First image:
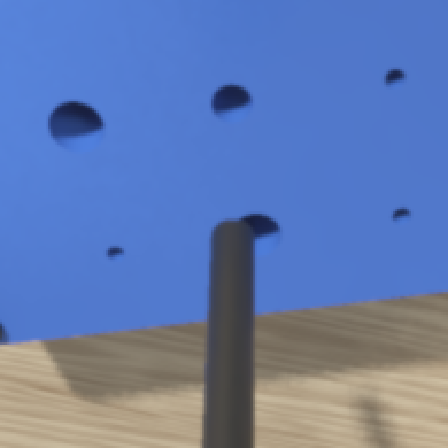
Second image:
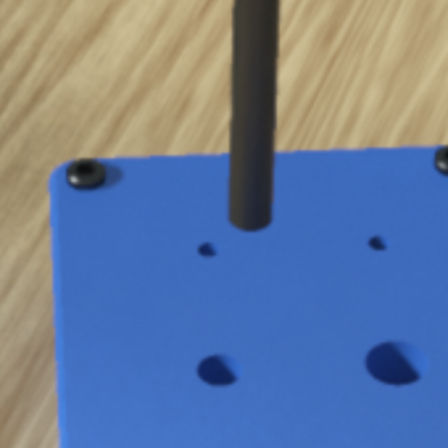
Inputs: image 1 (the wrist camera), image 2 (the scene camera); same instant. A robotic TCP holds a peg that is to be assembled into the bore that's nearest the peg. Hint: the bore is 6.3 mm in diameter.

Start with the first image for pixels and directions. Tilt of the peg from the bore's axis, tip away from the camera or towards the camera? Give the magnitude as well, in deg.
0 degrees

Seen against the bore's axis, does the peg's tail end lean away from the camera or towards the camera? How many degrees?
0 degrees

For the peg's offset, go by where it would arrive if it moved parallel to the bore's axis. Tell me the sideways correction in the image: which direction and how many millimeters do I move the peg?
Left, 1 mm

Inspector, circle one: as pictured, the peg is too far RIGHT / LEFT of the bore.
Right

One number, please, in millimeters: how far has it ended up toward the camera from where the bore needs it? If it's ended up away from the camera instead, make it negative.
-4 mm

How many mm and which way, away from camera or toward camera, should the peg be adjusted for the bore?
4 mm toward the camera.

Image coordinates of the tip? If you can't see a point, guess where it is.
x=232, y=237

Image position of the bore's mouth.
x=231, y=103

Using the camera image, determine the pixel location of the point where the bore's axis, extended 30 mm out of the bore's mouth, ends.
x=228, y=219

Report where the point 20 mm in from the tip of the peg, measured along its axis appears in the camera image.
x=230, y=335

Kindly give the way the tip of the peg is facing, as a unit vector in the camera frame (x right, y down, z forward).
[0.03, -0.75, 0.66]

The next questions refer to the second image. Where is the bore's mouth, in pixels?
x=219, y=370

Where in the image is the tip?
x=250, y=216

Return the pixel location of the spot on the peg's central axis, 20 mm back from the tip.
x=253, y=100

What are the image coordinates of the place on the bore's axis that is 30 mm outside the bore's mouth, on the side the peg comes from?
x=221, y=209

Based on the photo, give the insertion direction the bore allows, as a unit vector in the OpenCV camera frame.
[-0.02, 0.72, 0.69]

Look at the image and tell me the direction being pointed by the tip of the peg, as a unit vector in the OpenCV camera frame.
[-0.03, 0.73, 0.69]

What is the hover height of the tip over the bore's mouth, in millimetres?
29

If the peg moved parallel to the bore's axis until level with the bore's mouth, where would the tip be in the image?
x=247, y=369

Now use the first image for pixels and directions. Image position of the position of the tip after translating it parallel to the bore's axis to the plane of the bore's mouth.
x=235, y=126

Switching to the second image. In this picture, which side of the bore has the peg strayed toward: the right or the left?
It has strayed toward the right.

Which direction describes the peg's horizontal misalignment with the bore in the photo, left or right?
Right
